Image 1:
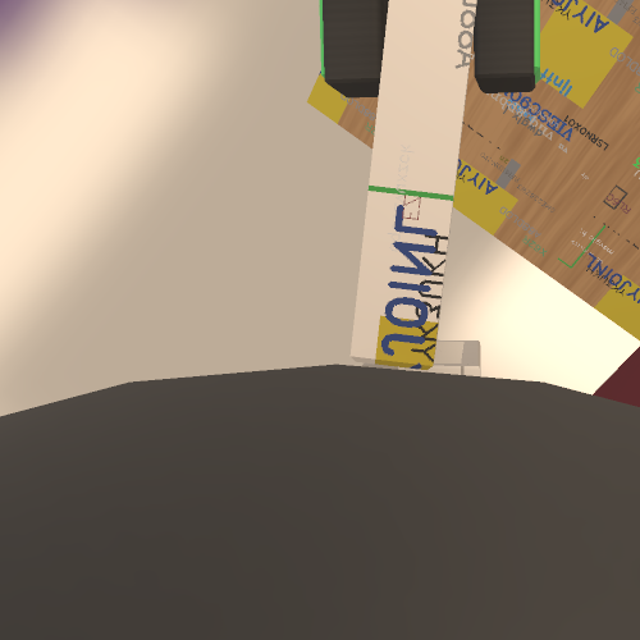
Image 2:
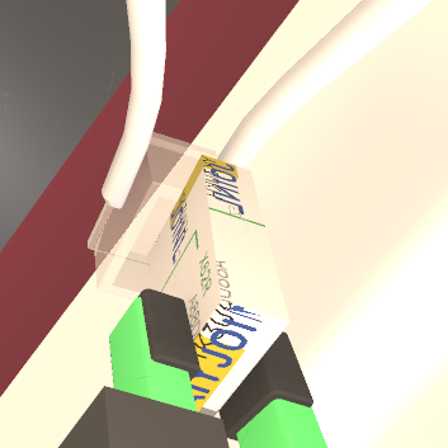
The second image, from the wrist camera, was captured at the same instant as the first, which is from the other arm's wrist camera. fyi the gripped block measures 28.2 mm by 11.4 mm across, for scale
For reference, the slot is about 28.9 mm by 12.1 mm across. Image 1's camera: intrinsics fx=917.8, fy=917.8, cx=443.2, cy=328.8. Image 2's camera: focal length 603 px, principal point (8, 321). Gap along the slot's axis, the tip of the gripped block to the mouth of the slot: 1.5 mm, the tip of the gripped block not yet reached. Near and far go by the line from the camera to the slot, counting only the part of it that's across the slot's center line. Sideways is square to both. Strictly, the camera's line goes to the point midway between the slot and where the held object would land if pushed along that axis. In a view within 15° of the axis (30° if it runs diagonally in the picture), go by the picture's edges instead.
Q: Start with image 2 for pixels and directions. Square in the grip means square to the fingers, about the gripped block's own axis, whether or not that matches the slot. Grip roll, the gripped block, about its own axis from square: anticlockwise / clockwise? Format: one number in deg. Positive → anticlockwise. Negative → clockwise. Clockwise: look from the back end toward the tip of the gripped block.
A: +6
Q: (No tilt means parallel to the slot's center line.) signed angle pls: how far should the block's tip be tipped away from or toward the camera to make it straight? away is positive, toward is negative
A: -4°
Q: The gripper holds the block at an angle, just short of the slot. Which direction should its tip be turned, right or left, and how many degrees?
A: Left, 5 degrees
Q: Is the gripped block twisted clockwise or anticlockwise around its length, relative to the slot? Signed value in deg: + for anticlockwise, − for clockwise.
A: +2
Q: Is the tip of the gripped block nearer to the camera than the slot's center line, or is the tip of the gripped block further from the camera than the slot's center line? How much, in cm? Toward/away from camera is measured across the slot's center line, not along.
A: Nearer, 0.88 cm
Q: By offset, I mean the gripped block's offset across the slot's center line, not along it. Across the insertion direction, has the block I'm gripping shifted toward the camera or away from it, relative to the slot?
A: It has shifted toward the camera.
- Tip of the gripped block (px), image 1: (397, 352)
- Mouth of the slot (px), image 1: (426, 351)
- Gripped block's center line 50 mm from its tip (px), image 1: (435, 15)
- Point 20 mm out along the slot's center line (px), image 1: (426, 230)
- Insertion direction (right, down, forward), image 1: [0.00, 1.00, 0.10]
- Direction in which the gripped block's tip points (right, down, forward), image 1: [-0.12, 0.99, 0.11]
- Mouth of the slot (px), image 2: (156, 249)
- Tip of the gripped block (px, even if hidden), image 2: (196, 213)
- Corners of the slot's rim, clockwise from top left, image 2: (159, 196), (206, 209), (153, 296), (111, 285)
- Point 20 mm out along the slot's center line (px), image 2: (165, 302)
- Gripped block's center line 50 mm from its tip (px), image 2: (212, 362)
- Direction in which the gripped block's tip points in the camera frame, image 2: [0.18, -0.65, 0.74]
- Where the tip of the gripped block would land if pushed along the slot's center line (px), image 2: (195, 209)
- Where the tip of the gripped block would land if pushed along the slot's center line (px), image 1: (397, 362)
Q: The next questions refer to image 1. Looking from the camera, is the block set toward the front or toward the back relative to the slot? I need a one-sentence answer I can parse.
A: It is set toward the front.
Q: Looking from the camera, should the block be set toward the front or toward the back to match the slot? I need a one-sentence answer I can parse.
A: It should be set toward the back.
